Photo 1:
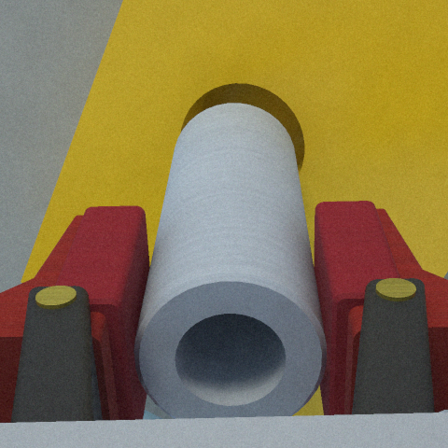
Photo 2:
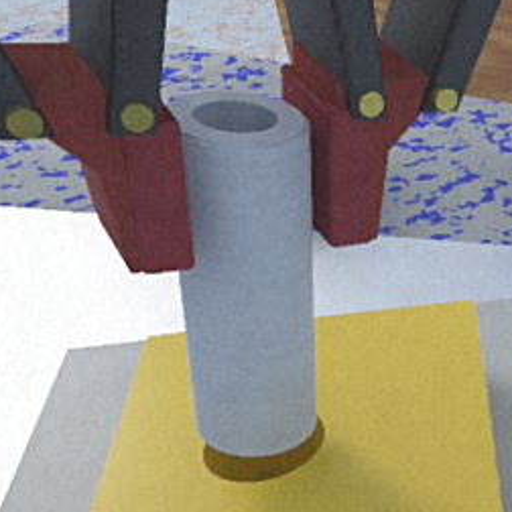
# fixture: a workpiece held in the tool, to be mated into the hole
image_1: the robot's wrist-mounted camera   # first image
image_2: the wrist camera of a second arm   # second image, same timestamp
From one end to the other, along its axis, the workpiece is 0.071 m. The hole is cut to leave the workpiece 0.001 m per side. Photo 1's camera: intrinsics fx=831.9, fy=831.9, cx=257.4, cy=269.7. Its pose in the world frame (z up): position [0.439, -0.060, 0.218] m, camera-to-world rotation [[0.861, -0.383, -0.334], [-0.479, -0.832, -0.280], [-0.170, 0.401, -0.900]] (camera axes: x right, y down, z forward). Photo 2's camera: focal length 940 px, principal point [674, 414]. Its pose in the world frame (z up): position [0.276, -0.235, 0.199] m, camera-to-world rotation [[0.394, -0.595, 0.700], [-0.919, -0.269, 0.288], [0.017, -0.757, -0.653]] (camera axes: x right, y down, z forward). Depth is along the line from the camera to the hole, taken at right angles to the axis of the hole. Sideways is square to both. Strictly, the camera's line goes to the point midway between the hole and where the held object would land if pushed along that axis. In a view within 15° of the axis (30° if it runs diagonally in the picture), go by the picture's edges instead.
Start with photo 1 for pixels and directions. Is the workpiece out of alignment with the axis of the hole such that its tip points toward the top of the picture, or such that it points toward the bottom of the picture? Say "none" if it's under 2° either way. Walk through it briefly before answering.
Tip at [234, 162]
50 mm back along its center line: [232, 281]
If it were straight, that would be at [169, 258]
The difference has a component of 21.9 px toward the bottom of the picture
At about 6.11 px/mm, that's 21.9 / 6.11 = 3.6 mm
Its back end leans asin(3.6 / 50) = 4° that way, so its tip points toward the top of the picture
Answer: Up

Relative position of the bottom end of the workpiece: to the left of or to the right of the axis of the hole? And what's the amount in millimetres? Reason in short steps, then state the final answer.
Tip at [234, 162], hole at [241, 147]
Gap along the axis ≈ 7.6 mm
Pushed straight in, it lands at [241, 152]
Its miss has a component of 0.0 px right
Scale that way ≈ 4.66 px/mm
Offset = 0.0 / 4.66 = 0.0 mm
Answer: 0.0 mm

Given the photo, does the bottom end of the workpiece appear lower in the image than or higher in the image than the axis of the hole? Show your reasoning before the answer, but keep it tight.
Tip at [234, 162], hole at [241, 147]
Gap along the axis ≈ 7.6 mm
Pushed straight in, it lands at [241, 152]
Its miss has a component of 5.4 px toward the bottom of the picture
Scale that way ≈ 4.61 px/mm
Offset = 5.4 / 4.61 = 1.2 mm
Answer: Lower
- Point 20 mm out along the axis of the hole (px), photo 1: [221, 175]
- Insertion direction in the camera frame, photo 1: [0.17, -0.40, 0.90]
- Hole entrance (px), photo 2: [264, 441]
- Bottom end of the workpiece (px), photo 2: [257, 420]
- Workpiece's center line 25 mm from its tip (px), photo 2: [251, 327]
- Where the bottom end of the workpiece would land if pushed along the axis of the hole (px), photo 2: [266, 444]

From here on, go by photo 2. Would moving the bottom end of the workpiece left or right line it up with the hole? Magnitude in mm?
0.2 mm left
